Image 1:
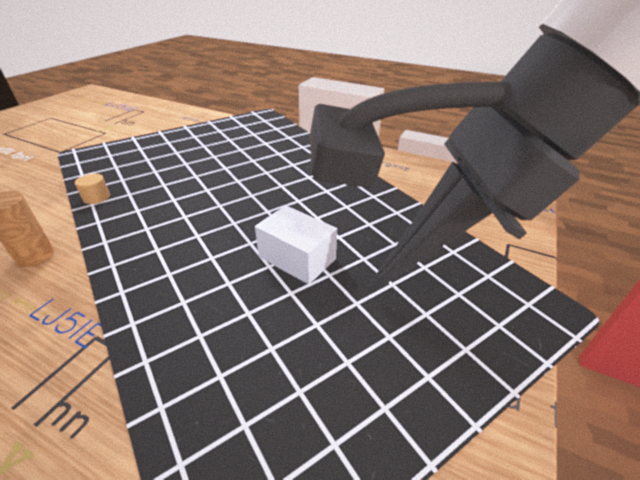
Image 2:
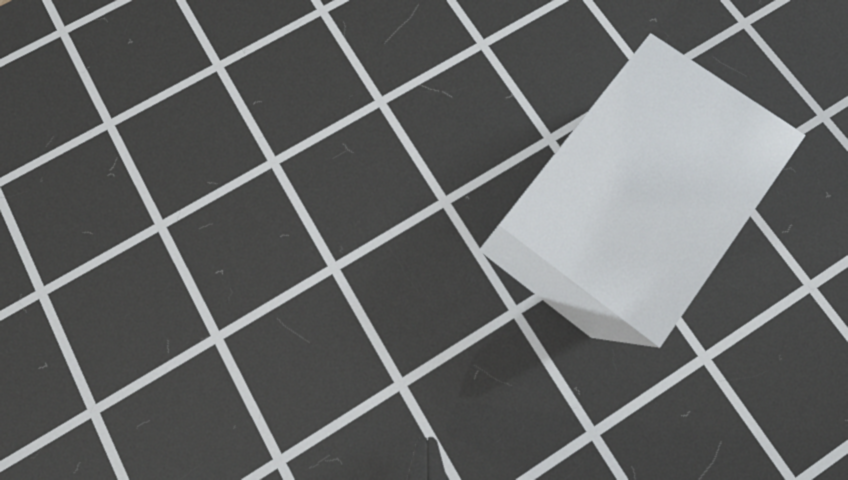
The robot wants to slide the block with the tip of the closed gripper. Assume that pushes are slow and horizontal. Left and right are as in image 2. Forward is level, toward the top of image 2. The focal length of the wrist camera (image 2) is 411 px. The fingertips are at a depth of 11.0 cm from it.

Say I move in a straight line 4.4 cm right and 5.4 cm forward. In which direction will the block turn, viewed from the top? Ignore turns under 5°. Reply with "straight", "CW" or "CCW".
straight

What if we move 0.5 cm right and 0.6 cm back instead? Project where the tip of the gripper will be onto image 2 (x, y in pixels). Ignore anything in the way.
[447, 470]

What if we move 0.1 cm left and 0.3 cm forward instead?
[423, 433]
